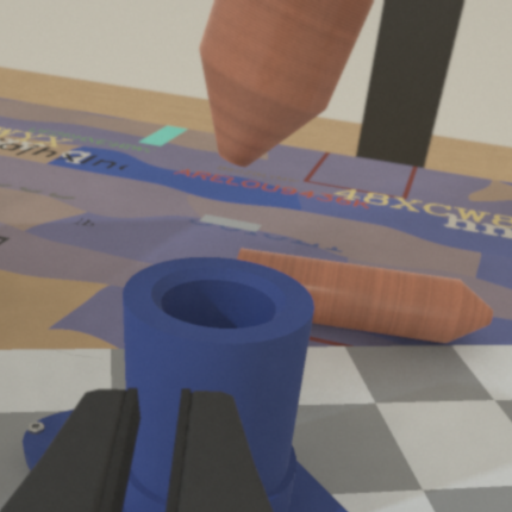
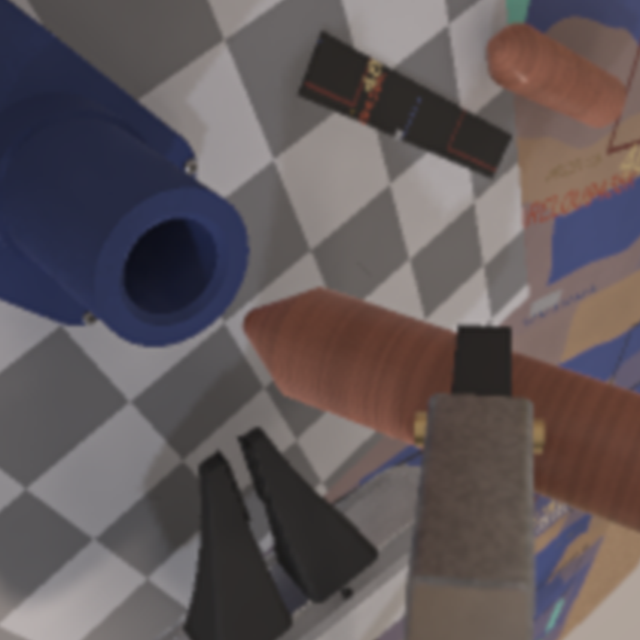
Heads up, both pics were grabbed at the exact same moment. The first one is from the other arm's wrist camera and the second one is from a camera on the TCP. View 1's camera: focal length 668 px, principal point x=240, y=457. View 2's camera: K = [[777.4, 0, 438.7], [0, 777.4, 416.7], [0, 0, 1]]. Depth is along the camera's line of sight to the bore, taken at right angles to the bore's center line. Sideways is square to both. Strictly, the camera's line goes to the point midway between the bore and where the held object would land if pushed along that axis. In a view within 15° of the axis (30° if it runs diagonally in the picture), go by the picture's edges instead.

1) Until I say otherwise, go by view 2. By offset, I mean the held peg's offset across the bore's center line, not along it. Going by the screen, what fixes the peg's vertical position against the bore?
Bring it lower
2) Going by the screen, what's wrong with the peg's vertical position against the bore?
It's high
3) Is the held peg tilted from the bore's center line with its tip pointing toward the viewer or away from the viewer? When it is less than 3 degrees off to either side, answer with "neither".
Toward
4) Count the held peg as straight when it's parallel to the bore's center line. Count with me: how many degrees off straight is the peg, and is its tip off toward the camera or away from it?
8 degrees, toward the camera.
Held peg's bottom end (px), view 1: x=233, y=159
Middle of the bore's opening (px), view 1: x=219, y=295
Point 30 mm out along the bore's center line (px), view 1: x=229, y=140
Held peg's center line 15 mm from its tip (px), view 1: x=266, y=72
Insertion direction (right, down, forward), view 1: [-0.08, 0.77, 0.63]
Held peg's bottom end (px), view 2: x=251, y=321
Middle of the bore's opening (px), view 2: x=177, y=271
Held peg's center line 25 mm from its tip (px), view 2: x=353, y=359
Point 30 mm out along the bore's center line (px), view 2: x=258, y=334
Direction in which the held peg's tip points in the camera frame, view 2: [-0.90, -0.34, 0.29]
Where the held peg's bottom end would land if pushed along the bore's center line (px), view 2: x=179, y=266
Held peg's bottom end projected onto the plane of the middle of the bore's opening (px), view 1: x=223, y=294
